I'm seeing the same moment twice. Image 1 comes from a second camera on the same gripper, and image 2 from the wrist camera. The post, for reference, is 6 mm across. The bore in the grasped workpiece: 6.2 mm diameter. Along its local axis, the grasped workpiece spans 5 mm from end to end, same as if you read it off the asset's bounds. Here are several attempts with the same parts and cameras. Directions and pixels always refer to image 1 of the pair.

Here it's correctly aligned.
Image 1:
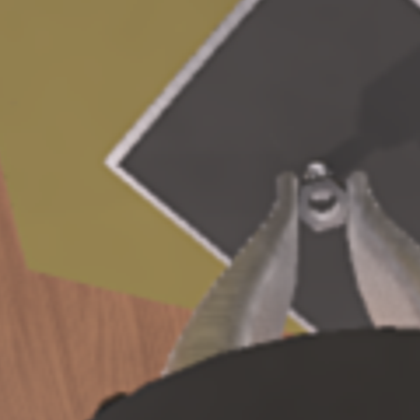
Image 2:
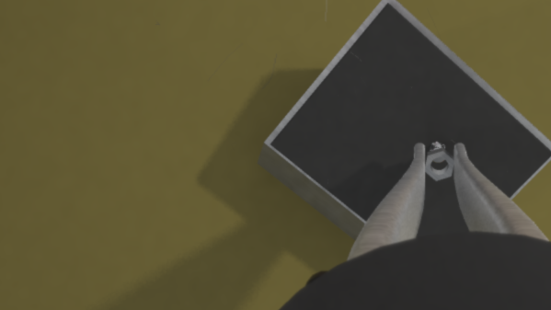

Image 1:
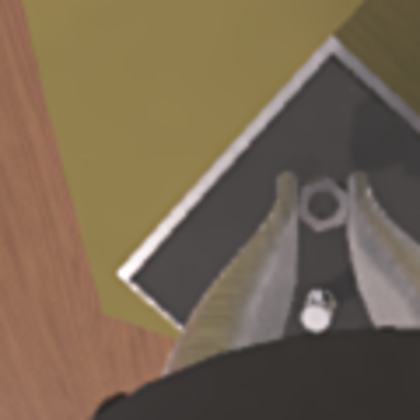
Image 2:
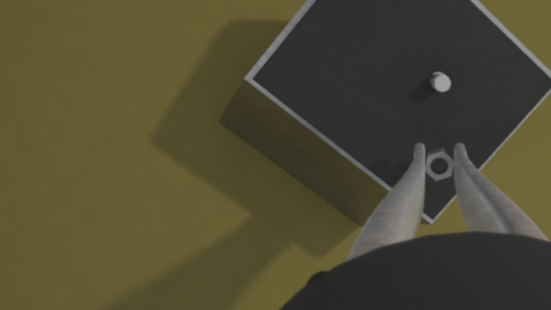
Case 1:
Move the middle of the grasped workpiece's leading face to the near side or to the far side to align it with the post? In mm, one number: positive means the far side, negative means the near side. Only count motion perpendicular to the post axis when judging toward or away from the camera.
26.4
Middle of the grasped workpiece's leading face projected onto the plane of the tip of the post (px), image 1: (323,194)
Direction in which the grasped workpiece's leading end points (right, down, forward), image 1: [0.00, -0.28, 0.96]
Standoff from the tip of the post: 2.5 mm

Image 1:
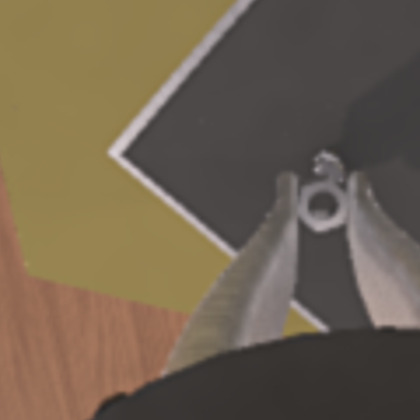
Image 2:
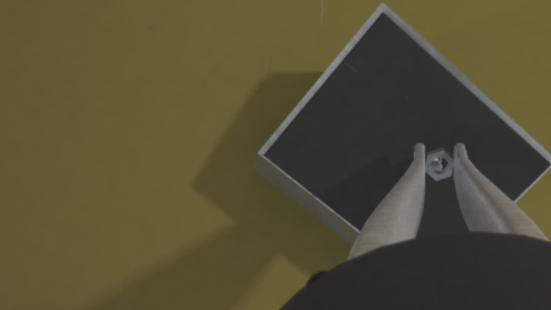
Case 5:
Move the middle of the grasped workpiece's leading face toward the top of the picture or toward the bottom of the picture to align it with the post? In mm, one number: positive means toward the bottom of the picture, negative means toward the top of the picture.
-3.5
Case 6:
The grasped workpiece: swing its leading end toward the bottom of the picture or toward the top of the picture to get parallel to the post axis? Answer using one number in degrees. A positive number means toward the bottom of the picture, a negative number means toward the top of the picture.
2.8
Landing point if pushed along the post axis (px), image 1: (321,192)
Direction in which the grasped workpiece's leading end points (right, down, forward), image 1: [0.01, -0.31, 0.95]
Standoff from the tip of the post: 4.5 mm

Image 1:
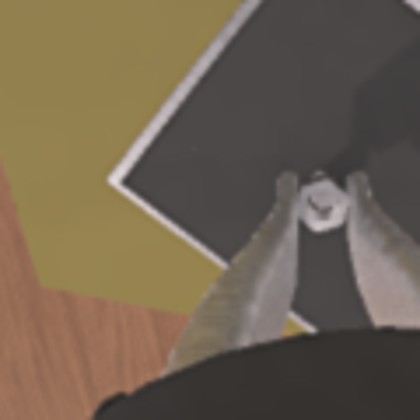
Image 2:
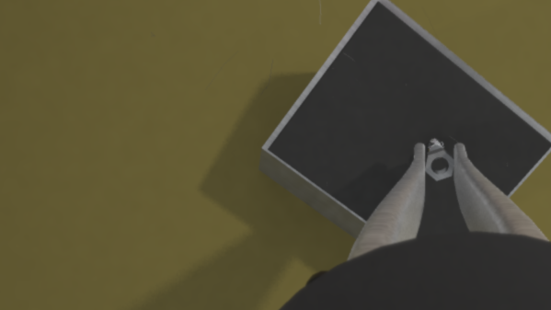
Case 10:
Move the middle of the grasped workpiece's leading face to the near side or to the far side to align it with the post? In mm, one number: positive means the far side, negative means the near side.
1.7
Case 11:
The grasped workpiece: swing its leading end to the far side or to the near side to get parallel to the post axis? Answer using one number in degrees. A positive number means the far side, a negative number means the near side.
1.7
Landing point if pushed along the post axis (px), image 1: (321,188)
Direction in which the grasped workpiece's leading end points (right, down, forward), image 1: [0.05, -0.32, 0.95]
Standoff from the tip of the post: 7.3 mm

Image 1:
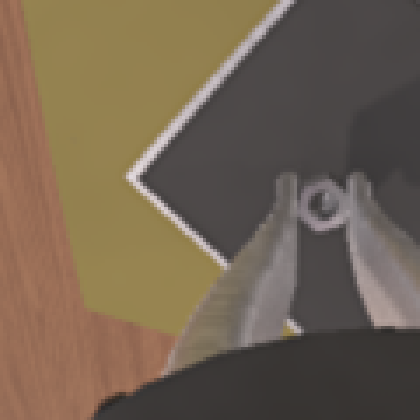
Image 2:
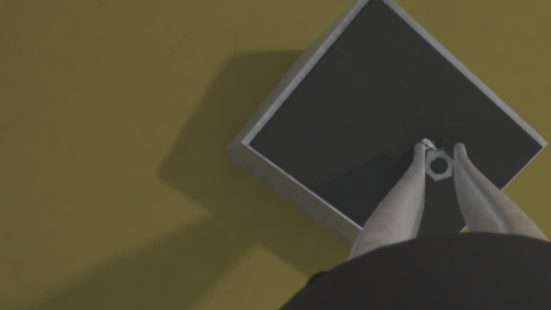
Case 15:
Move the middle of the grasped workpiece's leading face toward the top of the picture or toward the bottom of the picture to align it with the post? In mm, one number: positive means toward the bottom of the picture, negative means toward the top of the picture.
2.0
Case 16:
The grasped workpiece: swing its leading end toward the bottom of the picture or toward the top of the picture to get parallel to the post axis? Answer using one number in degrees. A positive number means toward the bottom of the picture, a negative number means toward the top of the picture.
5.9
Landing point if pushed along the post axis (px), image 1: (323,195)
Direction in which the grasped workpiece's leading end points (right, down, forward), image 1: [-0.05, -0.31, 0.95]
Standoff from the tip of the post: 2.8 mm
